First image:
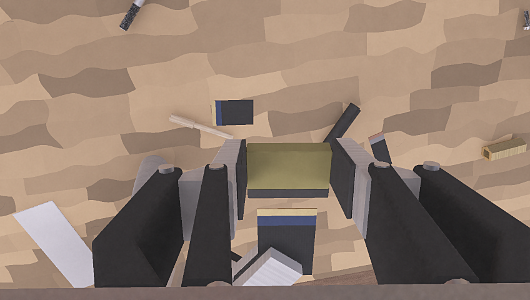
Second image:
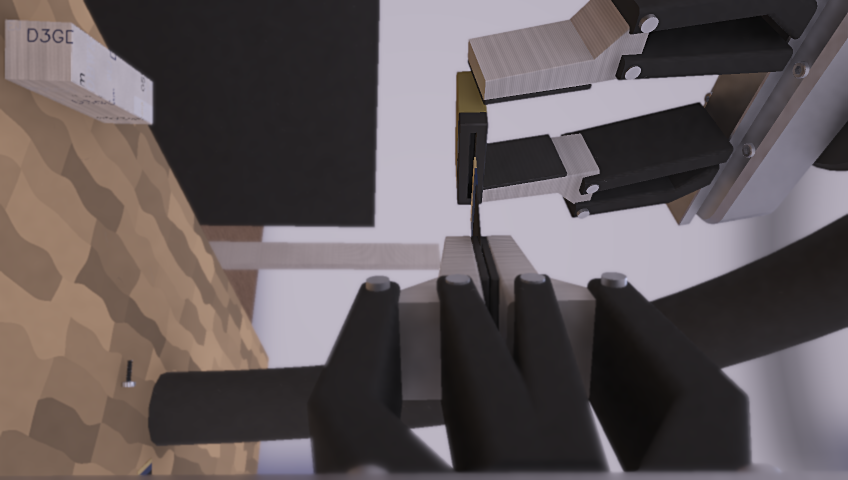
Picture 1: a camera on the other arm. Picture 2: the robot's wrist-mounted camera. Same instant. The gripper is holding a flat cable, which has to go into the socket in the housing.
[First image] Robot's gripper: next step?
It's lined up and straight, so push it straight in.
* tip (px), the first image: x=287, y=208
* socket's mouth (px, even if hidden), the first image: x=287, y=193
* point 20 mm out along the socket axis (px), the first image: x=286, y=226
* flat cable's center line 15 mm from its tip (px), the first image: x=286, y=232
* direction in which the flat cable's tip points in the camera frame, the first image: [-0.01, -0.88, -0.48]
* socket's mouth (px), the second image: x=471, y=168
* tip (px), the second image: x=472, y=190
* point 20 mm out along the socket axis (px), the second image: x=474, y=220
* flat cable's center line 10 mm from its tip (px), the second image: x=474, y=217
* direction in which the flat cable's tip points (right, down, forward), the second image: [0.00, -0.82, 0.58]
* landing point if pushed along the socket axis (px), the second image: x=471, y=168
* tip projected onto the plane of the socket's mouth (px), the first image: x=287, y=193
